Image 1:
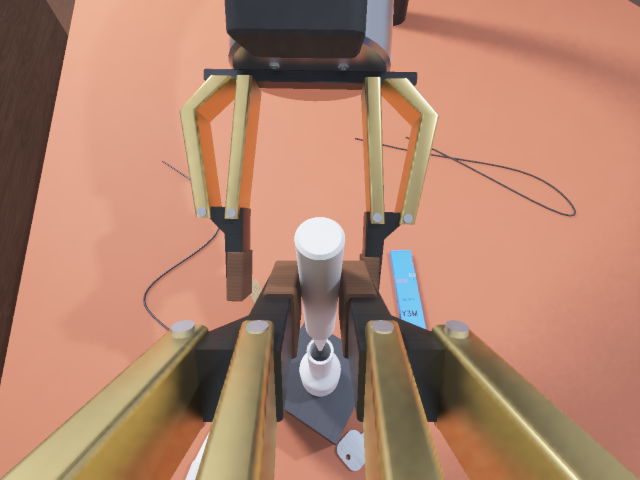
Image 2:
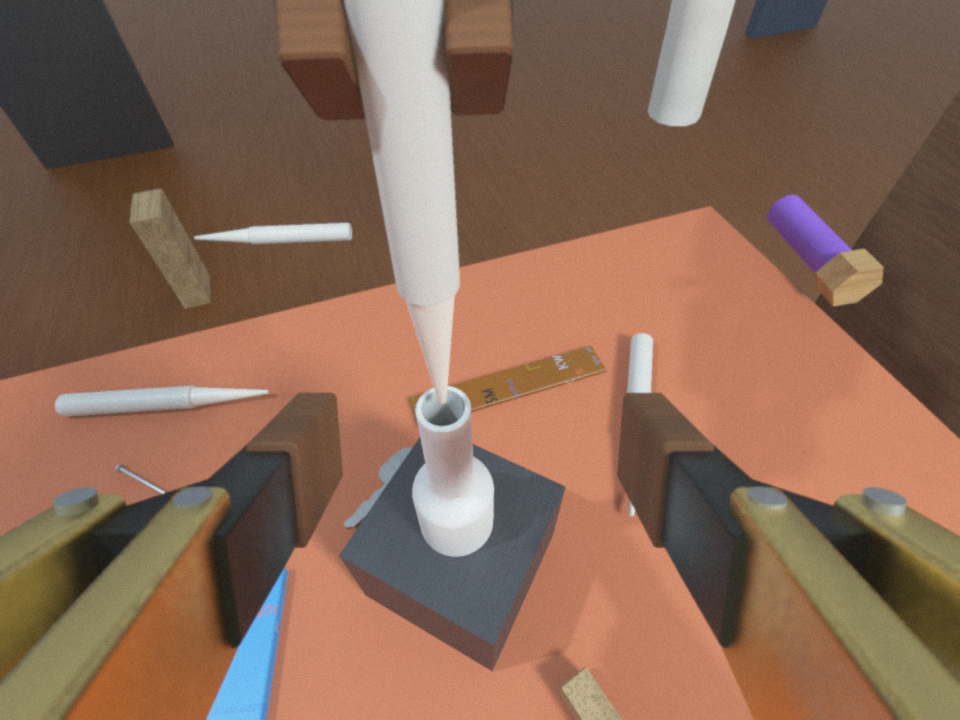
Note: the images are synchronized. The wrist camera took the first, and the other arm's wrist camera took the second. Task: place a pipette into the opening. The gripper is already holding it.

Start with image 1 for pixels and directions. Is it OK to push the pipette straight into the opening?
Yes. It's lined up and straight, so slide it straight in.
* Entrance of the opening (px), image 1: (320, 350)
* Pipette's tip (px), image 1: (320, 349)
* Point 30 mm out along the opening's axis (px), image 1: (320, 335)
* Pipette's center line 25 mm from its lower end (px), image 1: (320, 336)
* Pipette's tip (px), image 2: (442, 400)
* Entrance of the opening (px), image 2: (443, 407)
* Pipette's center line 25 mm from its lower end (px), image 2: (435, 339)
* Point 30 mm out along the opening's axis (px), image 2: (434, 334)
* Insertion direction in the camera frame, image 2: [0.01, 0.63, 0.78]
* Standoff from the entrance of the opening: 3.4 mm
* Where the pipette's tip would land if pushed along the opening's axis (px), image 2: (443, 407)
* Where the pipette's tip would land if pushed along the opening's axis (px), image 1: (320, 350)
